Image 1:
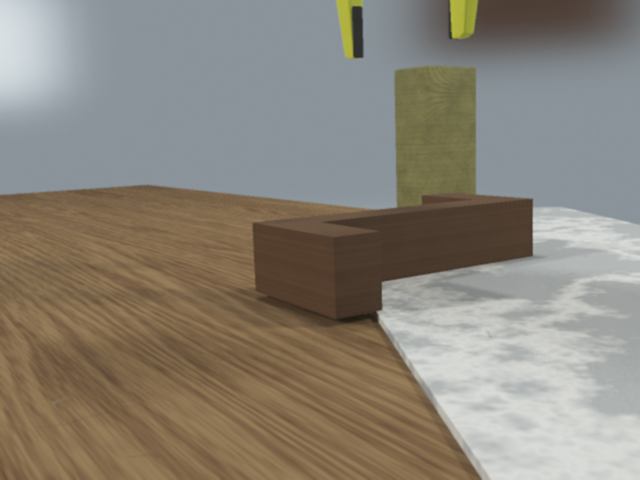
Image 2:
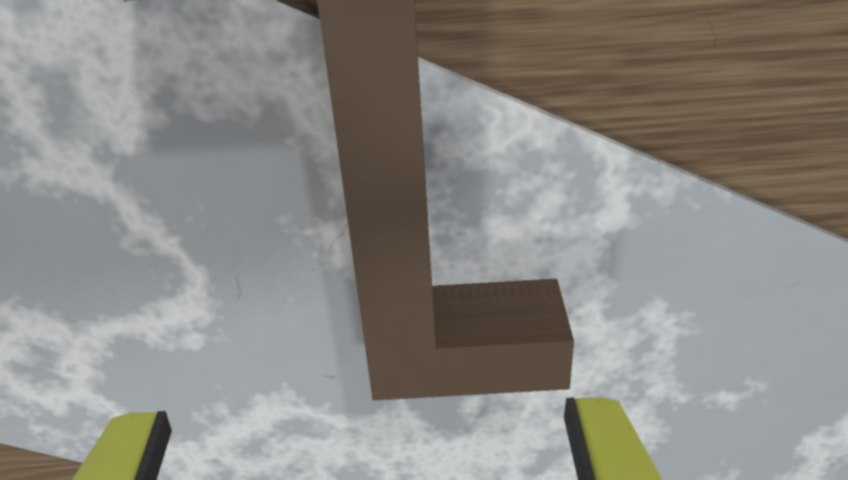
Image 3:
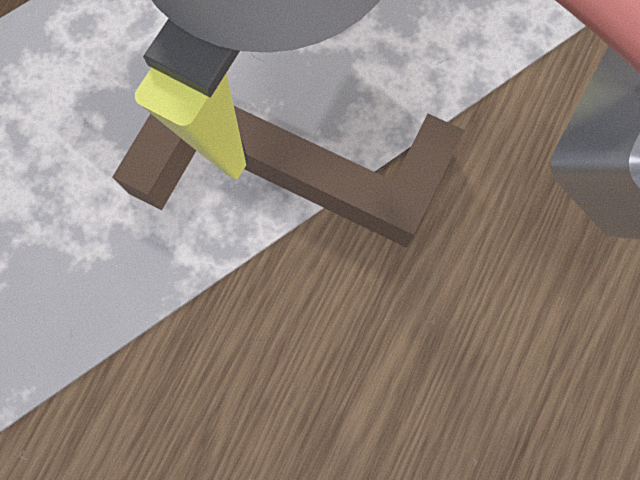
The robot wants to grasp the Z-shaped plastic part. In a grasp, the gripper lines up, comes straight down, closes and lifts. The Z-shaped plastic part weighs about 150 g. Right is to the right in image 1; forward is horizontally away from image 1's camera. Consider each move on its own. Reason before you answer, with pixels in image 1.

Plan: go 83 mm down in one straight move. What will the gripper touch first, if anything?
Path of the gripper's tip: (402, 49) to (405, 224)
Height above the table: 106 mm to 24 mm
Nothing is in the way.
Answer: Nothing

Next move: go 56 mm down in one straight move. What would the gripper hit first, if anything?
Path of the gripper's tip: (402, 49) to (404, 170)
Height above the table: 106 mm to 50 mm
Nothing is in the way.
Answer: Nothing

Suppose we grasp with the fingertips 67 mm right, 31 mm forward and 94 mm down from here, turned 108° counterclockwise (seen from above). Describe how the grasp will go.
Open fingertips: (492, 243) and (554, 226)
Their height above the table: 12 mm
Way in: clear.
The fingers overlap it by 18 mm from their tips.
They meet a corner or a slope.
That's too steep for friction to hold.
Answer: It slips out as the fingers close.

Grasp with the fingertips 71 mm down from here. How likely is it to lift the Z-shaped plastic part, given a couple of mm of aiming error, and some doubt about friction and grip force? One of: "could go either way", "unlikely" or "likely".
Open fingertips: (362, 196) and (454, 206)
Their height above the table: 35 mm
Way in: clear.
Between the pads: nothing. They close 4 mm short of it.
Answer: unlikely

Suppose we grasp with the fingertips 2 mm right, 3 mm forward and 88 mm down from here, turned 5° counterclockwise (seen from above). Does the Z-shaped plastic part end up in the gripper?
Open fingertips: (362, 229) and (465, 243)
Their height above the table: 18 mm
Way in: clear.
The fingers overlap it by 13 mm from their tips.
Width at the pads: 21 mm
Once gripped, the pads press on it head-on.
Weight: about 150 g
Center of mass: (406, 241), 2 mm horizontally from the middle of where it's gripped
The pads can hold that.
Answer: Yes

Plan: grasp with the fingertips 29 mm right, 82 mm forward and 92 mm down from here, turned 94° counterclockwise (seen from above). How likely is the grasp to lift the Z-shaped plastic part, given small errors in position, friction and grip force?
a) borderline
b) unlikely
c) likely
Open fingertips: (391, 228) and (479, 216)
Their height above the table: 14 mm
Way in: clear.
The fingers overlap it by 17 mm from their tips.
Width at the pads: 21 mm
Once gripped, the pads press on it head-on.
Weight: about 150 g
Center of mass: (406, 241), 85 mm horizontally from the middle of where it's gripped
The pads can hold that.
Answer: c

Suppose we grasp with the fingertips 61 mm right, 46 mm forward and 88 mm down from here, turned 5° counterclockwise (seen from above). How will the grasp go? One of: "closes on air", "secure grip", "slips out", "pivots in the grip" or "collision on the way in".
Open fingertips: (459, 215) and (564, 225)
Their height above the table: 18 mm
Way in: a finger hits the Z-shaped plastic part at (460, 194).
Answer: collision on the way in

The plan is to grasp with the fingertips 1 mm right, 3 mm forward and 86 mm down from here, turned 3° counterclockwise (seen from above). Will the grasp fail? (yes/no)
Open fingertips: (362, 224) and (460, 237)
Their height above the table: 21 mm
Way in: clear.
The fingers overlap it by 10 mm from their tips.
Width at the pads: 21 mm
Once gripped, the pads press on it head-on.
Weight: about 150 g
Center of mass: (406, 241), 1 mm horizontally from the middle of where it's gripped
The pads can hold that.
Answer: no
